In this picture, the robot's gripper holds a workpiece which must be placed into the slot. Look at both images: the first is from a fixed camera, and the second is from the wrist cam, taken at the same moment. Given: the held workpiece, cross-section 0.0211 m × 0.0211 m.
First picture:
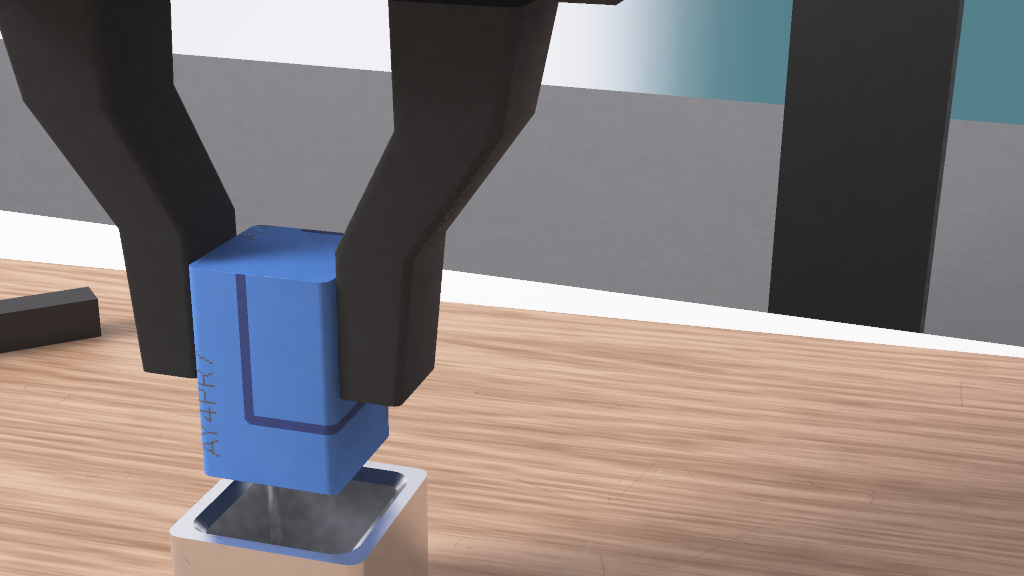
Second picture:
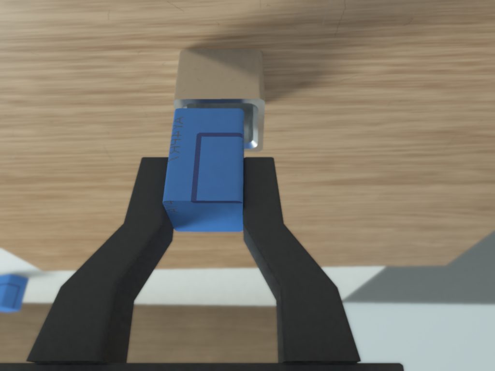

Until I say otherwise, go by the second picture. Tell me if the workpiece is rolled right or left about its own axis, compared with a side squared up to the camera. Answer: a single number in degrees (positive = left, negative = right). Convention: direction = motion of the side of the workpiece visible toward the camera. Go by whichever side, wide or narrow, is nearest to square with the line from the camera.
7

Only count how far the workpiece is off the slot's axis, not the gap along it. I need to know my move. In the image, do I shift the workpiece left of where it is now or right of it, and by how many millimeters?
Right of it, 3.4 mm

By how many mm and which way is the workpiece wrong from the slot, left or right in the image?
3.4 mm left

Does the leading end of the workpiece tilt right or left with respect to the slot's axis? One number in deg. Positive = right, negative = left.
0

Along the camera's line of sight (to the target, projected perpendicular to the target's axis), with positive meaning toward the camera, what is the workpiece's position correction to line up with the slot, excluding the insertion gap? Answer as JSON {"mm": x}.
{"mm": -4.8}

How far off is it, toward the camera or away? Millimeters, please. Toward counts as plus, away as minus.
+4.8 mm

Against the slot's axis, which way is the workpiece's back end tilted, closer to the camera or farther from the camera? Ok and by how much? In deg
0°
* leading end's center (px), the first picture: [299, 453]
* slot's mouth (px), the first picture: [303, 500]
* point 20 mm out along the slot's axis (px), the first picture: [297, 374]
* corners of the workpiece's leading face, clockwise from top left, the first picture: [200, 475], [266, 415], [392, 432], [336, 496]
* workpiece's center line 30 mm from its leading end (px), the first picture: [290, 261]
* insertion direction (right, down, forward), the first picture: [-0.01, 0.94, 0.34]
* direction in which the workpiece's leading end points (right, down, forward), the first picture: [-0.01, 0.94, 0.34]
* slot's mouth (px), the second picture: [221, 128]
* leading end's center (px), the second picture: [211, 130]
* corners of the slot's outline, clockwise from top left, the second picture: [185, 107], [253, 106], [253, 146], [194, 146]
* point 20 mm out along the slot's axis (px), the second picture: [219, 177]
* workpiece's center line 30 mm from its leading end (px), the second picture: [206, 213]
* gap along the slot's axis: 4.8 mm
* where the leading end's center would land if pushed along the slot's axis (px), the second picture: [212, 118]
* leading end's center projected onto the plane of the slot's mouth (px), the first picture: [300, 482]
